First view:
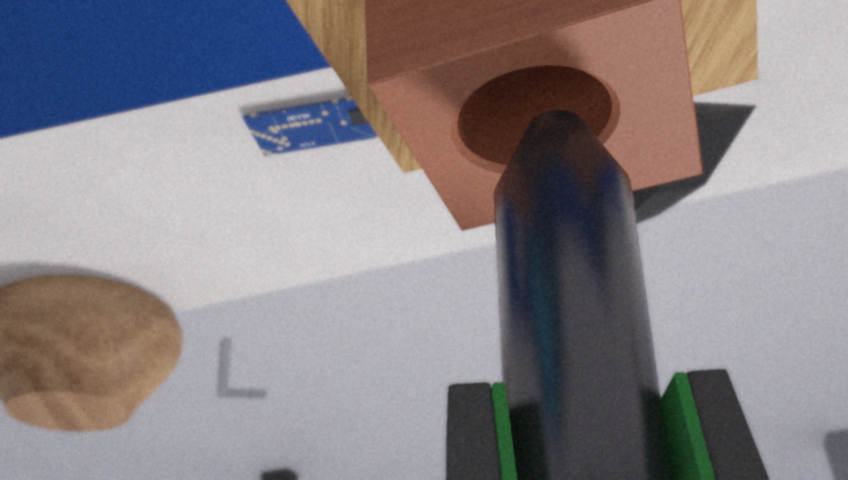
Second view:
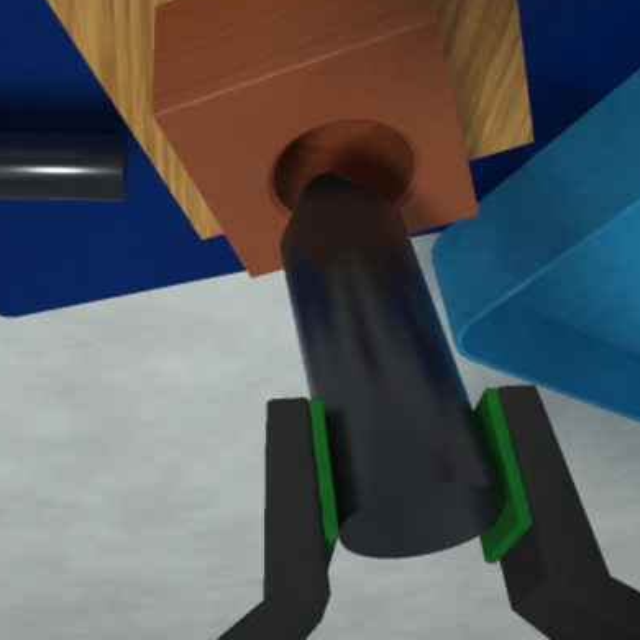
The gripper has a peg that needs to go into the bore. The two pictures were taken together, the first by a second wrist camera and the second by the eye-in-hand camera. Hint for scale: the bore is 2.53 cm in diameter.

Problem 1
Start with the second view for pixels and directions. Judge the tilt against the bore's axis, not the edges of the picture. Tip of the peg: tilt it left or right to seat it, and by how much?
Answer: Right by 4°
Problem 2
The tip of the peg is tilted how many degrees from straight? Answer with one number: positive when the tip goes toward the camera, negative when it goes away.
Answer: -2°
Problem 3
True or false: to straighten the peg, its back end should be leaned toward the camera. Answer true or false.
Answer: false
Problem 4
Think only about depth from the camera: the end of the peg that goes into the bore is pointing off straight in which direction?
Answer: Away from the camera
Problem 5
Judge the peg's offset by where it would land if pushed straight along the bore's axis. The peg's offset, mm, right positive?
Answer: -3.2 mm
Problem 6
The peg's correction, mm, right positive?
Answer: 3.2 mm
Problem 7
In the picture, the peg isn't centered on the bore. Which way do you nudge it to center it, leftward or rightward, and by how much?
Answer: Rightward, 3.2 mm
